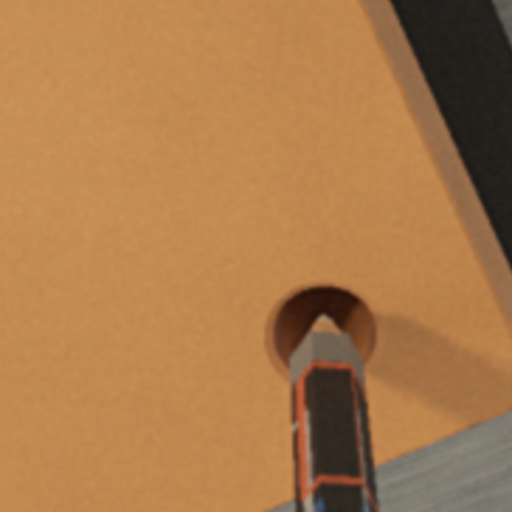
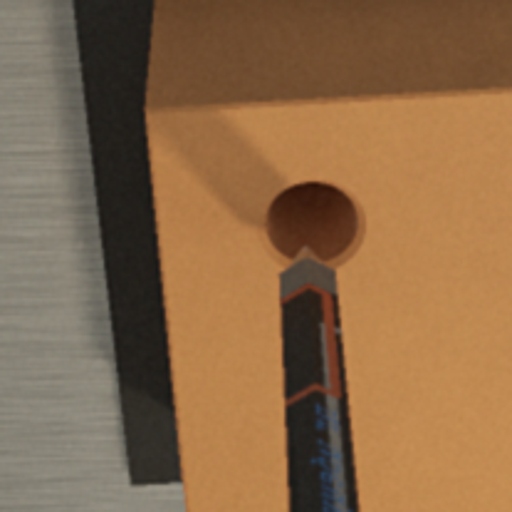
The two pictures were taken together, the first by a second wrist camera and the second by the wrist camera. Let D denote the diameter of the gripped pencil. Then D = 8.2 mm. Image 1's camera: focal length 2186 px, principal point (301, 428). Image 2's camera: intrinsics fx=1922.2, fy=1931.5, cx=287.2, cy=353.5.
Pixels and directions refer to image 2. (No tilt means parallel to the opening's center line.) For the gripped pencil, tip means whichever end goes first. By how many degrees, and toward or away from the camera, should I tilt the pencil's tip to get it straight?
4 degrees, toward the camera.
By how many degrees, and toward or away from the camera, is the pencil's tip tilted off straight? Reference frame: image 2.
4 degrees, away from the camera.
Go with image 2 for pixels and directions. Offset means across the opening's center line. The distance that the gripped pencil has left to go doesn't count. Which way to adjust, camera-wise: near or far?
Near.
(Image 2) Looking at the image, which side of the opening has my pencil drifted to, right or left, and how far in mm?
Left, 1.0 mm
